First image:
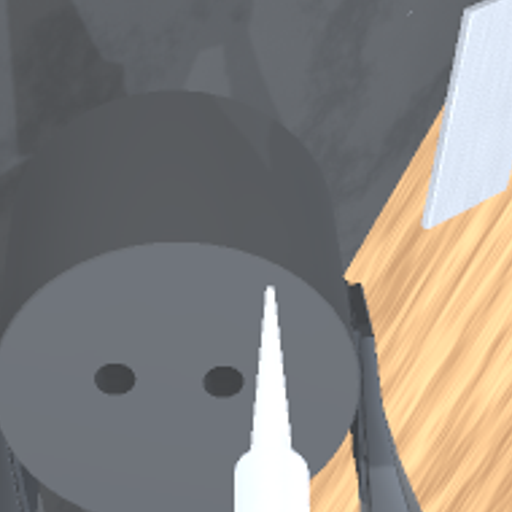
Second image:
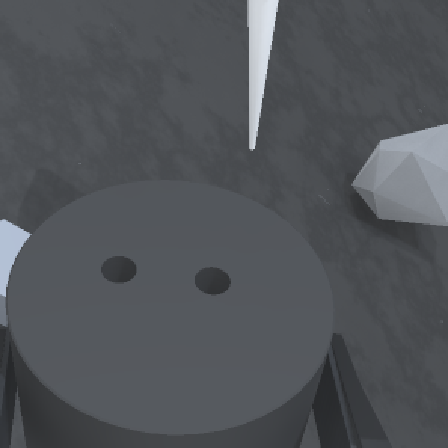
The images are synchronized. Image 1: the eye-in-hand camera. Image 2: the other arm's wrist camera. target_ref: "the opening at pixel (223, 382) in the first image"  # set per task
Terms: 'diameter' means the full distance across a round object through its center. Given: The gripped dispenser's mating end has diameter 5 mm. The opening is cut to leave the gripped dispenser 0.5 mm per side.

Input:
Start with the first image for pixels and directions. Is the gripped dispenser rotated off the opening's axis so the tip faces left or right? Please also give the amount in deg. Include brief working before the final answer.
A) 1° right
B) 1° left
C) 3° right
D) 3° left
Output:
Tip at (270, 289)
30 mm back along its center line: (271, 442)
If it were straight, that would be at (285, 442)
The difference has a component of 14.0 px left
At about 8.71 px/mm, that's 14.0 / 8.71 = 1.6 mm
Its rear end leans asin(1.6 / 30) = 3° that way, so its tip points right
So: C
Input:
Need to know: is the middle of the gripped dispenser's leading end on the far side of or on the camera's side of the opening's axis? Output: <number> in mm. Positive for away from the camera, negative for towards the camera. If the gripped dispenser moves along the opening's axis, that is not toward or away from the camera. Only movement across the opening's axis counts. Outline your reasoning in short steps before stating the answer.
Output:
The first image: tip at (270, 289), opening at (223, 382)
The second image: tip at (252, 148), opening at (212, 280)
Let g be the gap along the axis, d the offset away from the first image's camera, and s the offset to the right in the first image
s ≈ 7.3 mm
In the first image it looks -11.7 mm out along the axis: 0.63 g + 0.77 d - 0.02 s = -11.7
In the second image it looks 24.0 mm out along the axis: 0.66 g - 0.75 d + 0.11 s = 24.0
Solving: g = 9.4 mm, d = -22.7 mm
So: -22.7
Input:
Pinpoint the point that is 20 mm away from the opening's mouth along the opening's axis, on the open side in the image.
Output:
(228, 475)
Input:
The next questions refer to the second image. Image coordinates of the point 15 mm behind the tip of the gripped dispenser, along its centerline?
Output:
(257, 77)
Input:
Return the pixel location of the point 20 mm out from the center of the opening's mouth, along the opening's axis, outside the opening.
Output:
(223, 193)
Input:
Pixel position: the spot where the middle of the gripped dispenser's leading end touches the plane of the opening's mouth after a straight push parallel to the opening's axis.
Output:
(246, 187)
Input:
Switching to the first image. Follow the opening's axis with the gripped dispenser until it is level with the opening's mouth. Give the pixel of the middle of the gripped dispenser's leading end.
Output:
(266, 248)
